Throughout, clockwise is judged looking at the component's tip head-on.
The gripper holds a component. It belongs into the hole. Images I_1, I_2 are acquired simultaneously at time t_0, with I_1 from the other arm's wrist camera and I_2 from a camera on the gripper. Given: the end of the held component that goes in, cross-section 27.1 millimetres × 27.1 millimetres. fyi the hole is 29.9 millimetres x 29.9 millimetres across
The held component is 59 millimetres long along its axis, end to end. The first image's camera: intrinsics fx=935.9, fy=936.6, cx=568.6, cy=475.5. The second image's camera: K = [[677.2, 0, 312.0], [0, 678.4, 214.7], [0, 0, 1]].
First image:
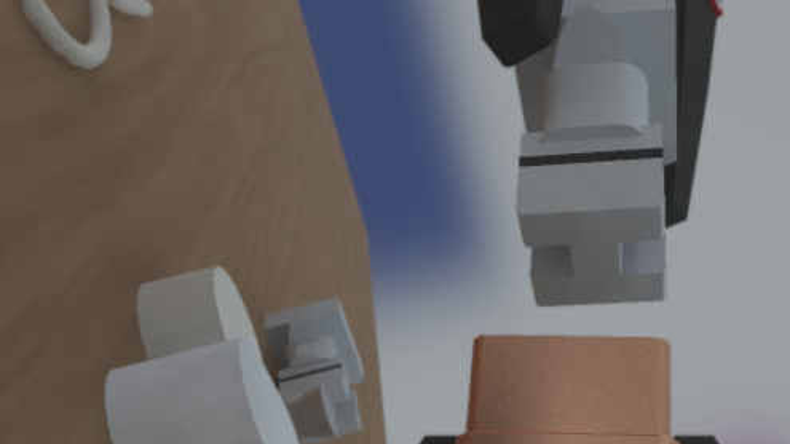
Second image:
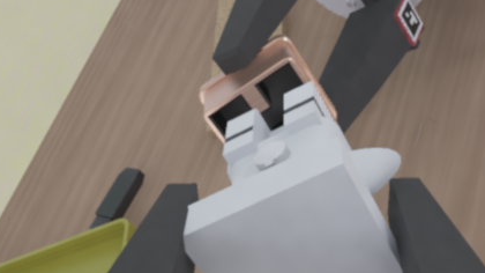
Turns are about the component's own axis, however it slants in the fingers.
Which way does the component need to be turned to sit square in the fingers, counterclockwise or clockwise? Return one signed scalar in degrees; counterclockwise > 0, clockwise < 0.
26.4

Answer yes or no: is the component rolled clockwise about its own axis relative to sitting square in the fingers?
Yes
